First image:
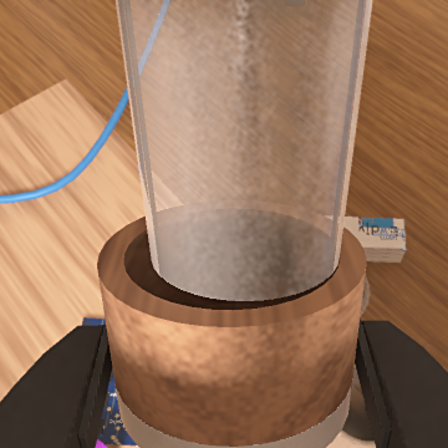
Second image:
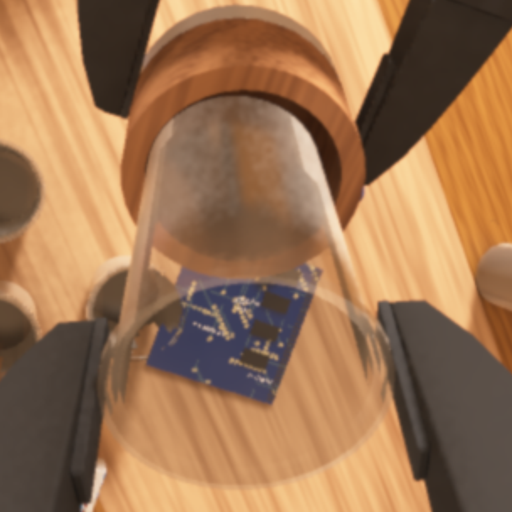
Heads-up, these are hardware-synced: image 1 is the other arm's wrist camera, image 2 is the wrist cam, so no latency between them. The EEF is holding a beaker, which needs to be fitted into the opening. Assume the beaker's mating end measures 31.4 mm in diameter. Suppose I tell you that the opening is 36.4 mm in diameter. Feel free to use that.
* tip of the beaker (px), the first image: [245, 251]
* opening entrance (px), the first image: [231, 251]
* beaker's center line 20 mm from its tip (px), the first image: [244, 132]
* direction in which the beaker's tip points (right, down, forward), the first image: [0.01, 0.85, 0.53]
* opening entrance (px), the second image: [243, 182]
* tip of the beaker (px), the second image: [233, 176]
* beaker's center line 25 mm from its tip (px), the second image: [239, 256]
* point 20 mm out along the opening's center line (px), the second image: [248, 244]
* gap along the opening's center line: 1 mm
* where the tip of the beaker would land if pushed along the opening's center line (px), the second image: [233, 174]
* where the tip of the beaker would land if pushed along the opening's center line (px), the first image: [245, 253]
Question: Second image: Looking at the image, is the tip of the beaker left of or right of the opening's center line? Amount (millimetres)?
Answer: 2 mm left
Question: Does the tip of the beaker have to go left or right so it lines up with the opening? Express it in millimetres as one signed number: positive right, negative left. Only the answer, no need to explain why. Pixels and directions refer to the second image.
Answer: 2
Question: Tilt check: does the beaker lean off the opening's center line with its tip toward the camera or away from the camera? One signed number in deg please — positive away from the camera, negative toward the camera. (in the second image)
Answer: 0
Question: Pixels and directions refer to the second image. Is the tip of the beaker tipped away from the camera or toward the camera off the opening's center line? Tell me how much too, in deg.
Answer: 0°
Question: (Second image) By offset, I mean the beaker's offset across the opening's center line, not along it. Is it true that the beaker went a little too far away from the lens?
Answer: No
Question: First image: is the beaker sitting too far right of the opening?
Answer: yes
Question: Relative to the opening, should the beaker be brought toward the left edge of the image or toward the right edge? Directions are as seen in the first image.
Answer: It should be brought toward the left edge.
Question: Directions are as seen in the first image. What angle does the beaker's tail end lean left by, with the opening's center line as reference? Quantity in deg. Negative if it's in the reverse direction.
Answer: 0
